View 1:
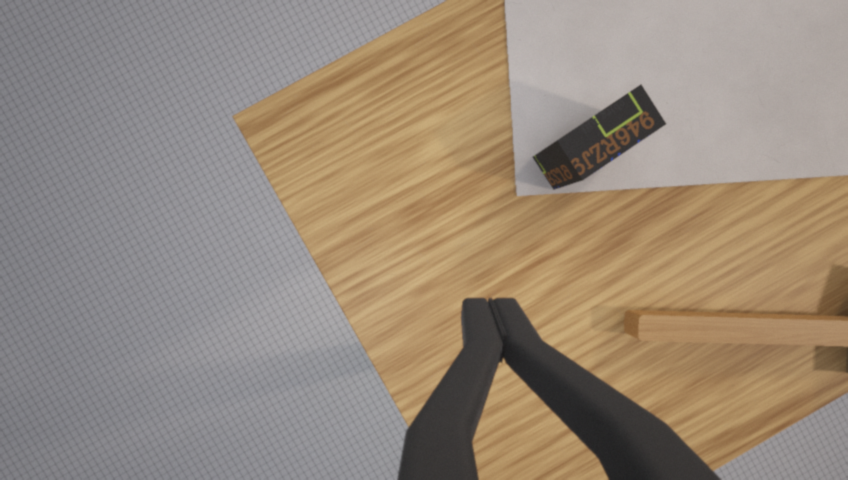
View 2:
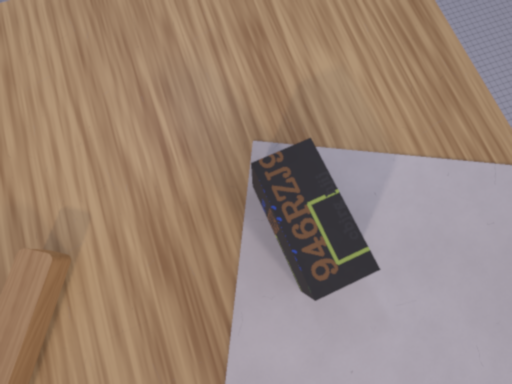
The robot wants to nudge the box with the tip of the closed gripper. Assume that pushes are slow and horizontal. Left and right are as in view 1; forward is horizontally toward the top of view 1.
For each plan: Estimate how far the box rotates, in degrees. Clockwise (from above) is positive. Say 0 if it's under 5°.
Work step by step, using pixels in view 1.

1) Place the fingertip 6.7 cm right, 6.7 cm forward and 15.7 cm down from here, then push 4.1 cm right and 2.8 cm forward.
Center of mass: [593, 142]
Path: [522, 192] to [567, 160]
Looking along the push, its line passes 0.1 cm left of the center of mass.
That leaves almost no lever to turn it.
Answer: 0
